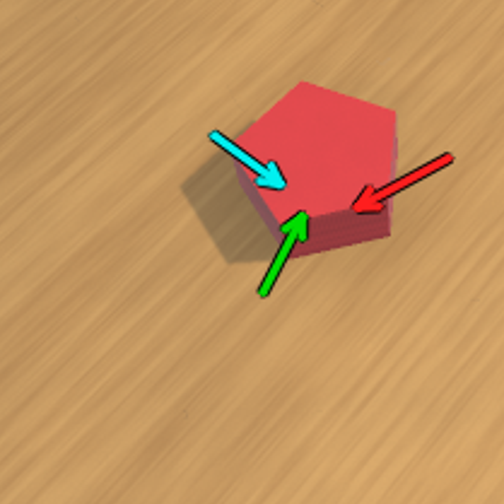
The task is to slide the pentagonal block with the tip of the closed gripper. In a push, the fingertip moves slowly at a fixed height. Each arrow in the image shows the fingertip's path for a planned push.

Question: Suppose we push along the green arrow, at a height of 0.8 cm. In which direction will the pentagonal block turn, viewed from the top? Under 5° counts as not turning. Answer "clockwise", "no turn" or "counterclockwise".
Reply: no turn
